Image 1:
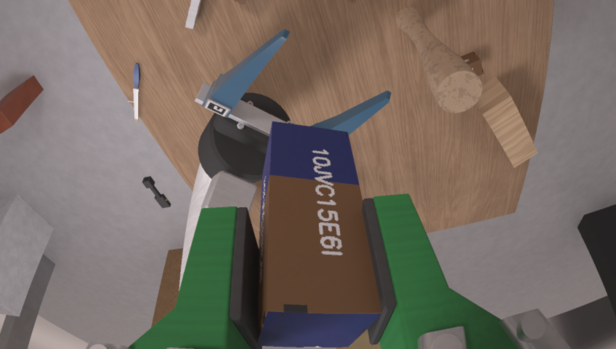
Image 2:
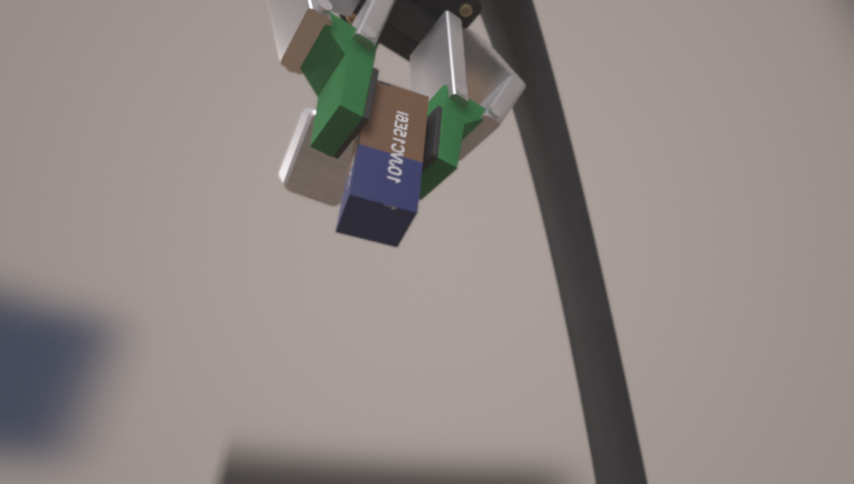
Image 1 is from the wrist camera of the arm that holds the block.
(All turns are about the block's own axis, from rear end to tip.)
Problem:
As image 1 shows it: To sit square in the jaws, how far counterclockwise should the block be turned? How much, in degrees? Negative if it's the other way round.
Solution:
15

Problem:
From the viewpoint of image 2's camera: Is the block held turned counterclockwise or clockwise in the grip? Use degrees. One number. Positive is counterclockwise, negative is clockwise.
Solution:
15

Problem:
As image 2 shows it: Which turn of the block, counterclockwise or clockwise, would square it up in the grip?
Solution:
clockwise

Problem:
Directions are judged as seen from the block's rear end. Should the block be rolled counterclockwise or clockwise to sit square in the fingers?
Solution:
counterclockwise
